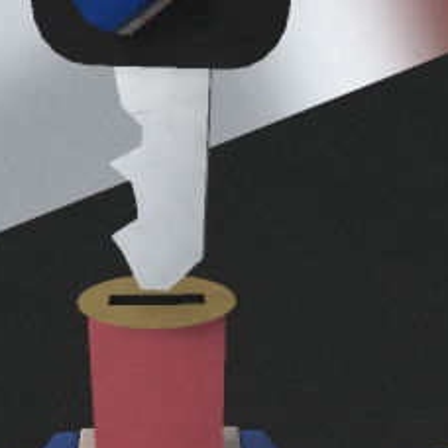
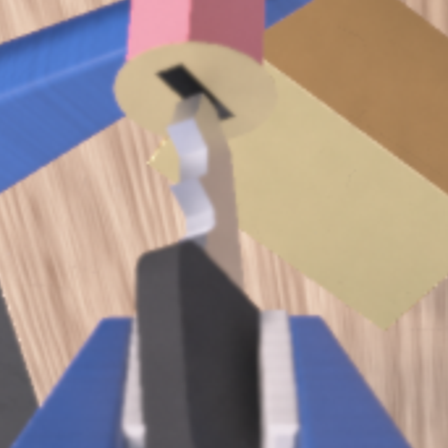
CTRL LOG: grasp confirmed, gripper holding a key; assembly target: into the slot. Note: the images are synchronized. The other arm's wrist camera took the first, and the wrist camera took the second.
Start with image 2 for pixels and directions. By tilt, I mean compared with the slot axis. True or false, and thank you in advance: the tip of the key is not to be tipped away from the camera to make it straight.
True
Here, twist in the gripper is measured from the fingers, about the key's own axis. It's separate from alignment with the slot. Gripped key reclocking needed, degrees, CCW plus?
-24°
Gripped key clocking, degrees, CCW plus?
+24°
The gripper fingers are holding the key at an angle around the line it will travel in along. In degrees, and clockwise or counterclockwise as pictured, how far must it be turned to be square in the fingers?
24 degrees, clockwise
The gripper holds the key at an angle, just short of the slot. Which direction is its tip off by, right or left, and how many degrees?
Left, 6 degrees
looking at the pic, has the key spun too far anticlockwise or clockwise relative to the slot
clockwise
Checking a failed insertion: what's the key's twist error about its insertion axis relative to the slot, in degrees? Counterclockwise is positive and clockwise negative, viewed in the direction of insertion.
-8°
